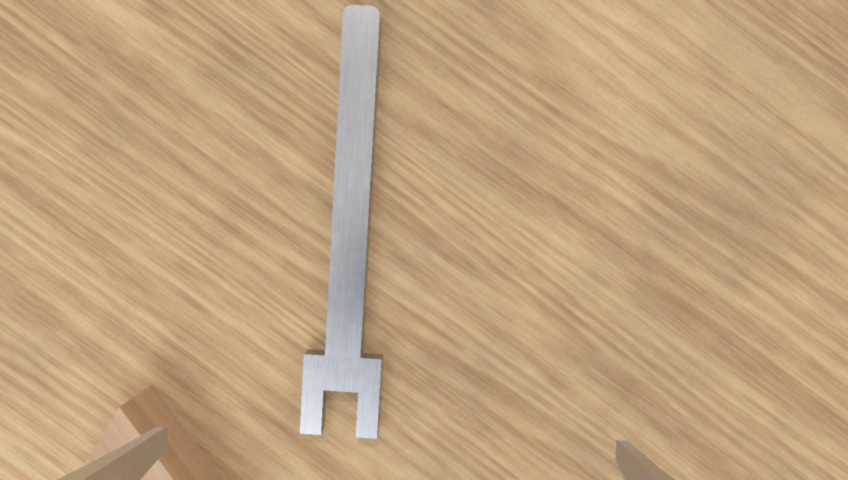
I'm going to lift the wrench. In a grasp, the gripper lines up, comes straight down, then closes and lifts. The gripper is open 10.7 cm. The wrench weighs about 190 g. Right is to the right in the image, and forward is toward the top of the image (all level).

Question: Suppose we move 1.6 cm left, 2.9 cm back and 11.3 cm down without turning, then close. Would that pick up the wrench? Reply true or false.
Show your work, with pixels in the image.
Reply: Open fingertips: [242, 401] and [500, 408]
Their height above the table: 0.4 cm
Way in: clear.
The fingers overlap it by 0.5 cm from their tips.
Width at the pads: 3.1 cm
Once gripped, the pads press on it head-on.
Weight: about 190 g
Center of mass: [350, 245], 6.6 cm horizontally from the middle of where it's gripped
The pads can hold that.
Answer: true

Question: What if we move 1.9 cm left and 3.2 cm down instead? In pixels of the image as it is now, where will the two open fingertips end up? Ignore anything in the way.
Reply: [146, 394] and [516, 404]
